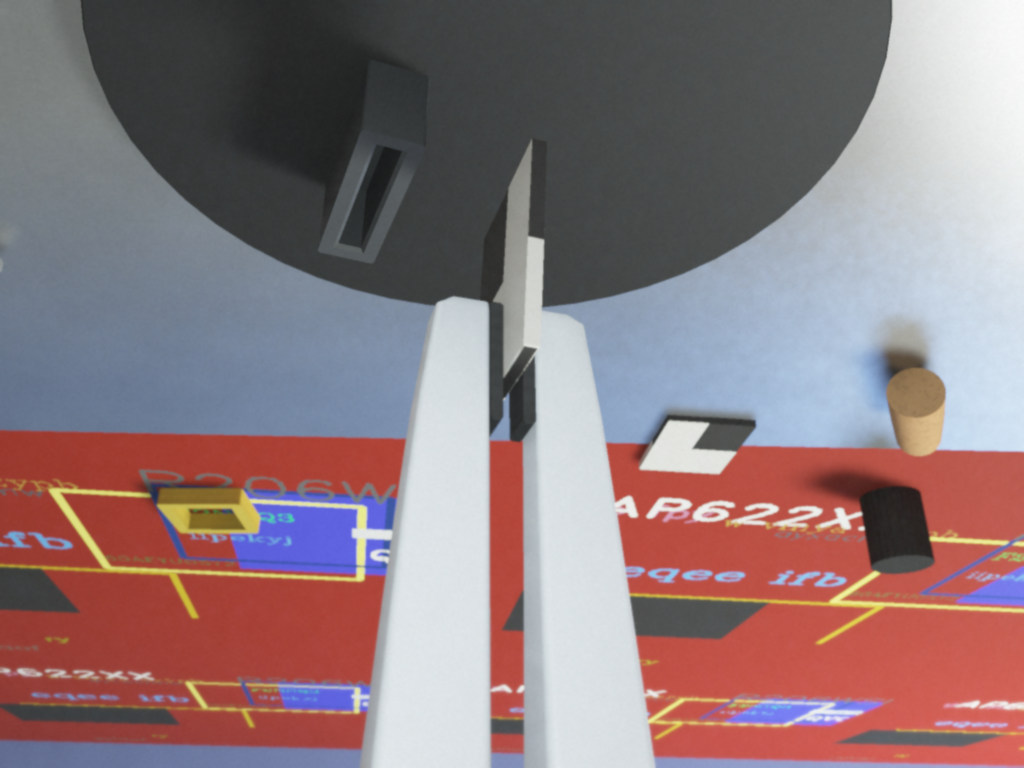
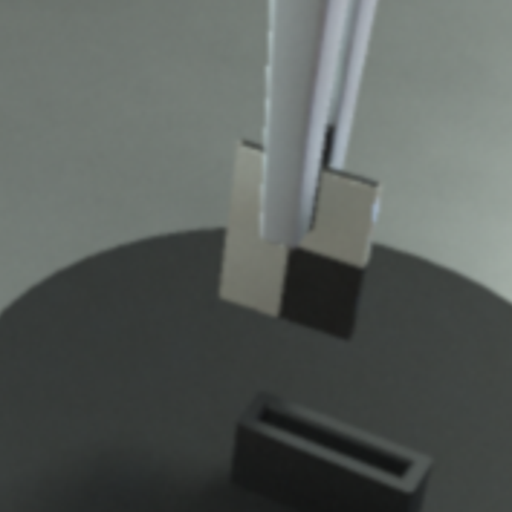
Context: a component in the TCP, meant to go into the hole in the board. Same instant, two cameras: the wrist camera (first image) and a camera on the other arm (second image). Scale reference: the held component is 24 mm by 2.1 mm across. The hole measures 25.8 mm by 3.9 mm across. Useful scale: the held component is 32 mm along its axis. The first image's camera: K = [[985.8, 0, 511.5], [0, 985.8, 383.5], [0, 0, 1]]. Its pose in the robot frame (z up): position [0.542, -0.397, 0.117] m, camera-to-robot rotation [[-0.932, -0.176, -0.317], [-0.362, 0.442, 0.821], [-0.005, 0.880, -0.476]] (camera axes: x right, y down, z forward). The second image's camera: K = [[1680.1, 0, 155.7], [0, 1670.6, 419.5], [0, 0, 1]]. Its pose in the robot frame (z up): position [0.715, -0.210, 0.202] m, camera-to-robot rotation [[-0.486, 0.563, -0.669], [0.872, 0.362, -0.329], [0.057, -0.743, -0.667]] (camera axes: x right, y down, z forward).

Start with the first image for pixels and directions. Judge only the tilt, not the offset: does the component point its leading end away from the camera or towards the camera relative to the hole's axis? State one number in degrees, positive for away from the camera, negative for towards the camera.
-1

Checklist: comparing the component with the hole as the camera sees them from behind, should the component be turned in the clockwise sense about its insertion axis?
Yes

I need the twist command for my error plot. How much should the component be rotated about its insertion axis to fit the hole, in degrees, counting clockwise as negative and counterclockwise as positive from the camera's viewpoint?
-4°

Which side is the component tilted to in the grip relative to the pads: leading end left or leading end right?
Right

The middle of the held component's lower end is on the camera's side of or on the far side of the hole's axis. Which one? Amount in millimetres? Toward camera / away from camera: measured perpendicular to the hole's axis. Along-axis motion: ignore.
Camera's side, 13 mm

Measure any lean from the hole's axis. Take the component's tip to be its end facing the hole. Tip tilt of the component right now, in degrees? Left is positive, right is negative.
-2°

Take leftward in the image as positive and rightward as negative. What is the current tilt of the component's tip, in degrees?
-2°
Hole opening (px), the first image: (367, 202)
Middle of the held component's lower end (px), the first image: (513, 192)
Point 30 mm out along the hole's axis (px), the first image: (352, 370)
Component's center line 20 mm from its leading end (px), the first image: (507, 310)
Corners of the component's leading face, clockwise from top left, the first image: (532, 137), (547, 140), (497, 240), (484, 238)
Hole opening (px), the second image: (333, 440)
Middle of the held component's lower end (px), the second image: (285, 316)
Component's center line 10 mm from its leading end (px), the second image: (292, 271)
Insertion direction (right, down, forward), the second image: [-0.06, 0.74, 0.67]
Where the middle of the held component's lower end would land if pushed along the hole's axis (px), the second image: (281, 345)
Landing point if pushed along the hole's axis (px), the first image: (513, 158)

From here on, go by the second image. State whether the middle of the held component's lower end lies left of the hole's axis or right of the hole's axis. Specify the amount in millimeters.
Left, 11 mm

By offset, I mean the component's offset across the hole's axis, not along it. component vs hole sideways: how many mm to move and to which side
11 mm, right

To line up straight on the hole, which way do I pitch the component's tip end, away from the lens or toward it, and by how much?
Toward the lens, 2°

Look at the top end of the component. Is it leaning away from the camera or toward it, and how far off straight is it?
Toward the camera, 2 degrees
